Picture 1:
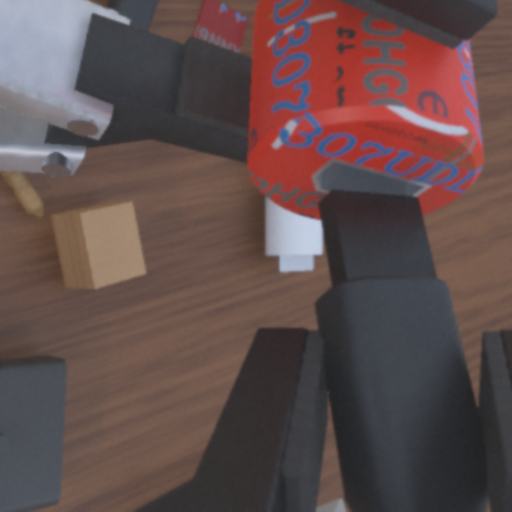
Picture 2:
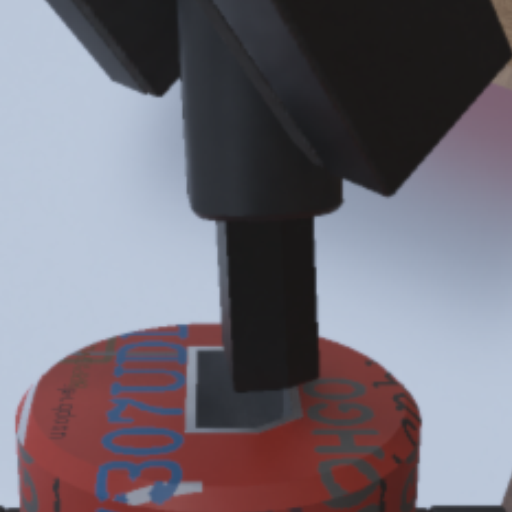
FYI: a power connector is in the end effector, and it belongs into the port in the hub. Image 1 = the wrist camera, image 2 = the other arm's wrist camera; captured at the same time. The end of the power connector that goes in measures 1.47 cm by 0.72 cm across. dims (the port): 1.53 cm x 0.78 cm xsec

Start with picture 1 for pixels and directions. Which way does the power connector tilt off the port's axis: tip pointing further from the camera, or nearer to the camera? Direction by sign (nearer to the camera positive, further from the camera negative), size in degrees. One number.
2
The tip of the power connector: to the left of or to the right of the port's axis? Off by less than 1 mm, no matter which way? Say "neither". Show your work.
Tip at (364, 203), port at (366, 185)
Gap along the axis ≈ 1.5 mm
Pushed straight in, it lands at (363, 193)
Its miss has a component of 2.8 px to the left
Scale that way ≈ 6.82 px/mm
Offset = 2.8 / 6.82 = 0.4 mm
Answer: neither
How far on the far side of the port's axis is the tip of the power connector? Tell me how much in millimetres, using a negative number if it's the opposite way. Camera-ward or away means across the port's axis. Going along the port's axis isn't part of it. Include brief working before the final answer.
Picture 1: tip at (364, 203), port at (366, 185)
Picture 2: tip at (269, 365), port at (242, 386)
Let g be the gap along the axis, d the offset away from picture 1's camera, and s the offset to the right in picture 1
s ≈ -0.4 mm
In picture 1 it looks 2.5 mm out along the axis: 0.89 g + 0.46 d = 2.5
In picture 2 it looks 2.3 mm across the axis (right is positive): 0.82 d - 0.58 s = 2.3
Solving: g = 1.5 mm, d = 2.5 mm
Answer: 2.5
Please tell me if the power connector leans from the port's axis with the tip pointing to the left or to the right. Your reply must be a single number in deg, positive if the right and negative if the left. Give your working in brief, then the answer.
Tip at (364, 203)
30 mm back along its center line: (405, 409)
If it were straight, that would be at (372, 412)
The difference has a component of 33.1 px to the right
At about 7.74 px/mm, that's 33.1 / 7.74 = 4.3 mm
Its tail end leans asin(4.3 / 30) = 8° that way, so its tip points to the left
Answer: -8
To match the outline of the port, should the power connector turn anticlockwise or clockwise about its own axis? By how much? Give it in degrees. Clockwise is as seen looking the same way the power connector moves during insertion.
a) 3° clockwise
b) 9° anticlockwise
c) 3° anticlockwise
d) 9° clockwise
a
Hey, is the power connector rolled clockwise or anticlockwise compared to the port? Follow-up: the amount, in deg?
anticlockwise, 3°
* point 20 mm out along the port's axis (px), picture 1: (371, 319)
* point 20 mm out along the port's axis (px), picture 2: (244, 155)
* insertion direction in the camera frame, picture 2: [0.00, 0.95, 0.30]
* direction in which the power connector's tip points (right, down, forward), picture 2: [0.05, 0.98, 0.17]
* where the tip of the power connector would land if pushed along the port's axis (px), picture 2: (269, 381)
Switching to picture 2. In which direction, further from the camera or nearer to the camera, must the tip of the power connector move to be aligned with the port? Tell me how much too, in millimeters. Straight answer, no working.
nearer, 1.2 mm
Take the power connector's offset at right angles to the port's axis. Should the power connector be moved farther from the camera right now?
No
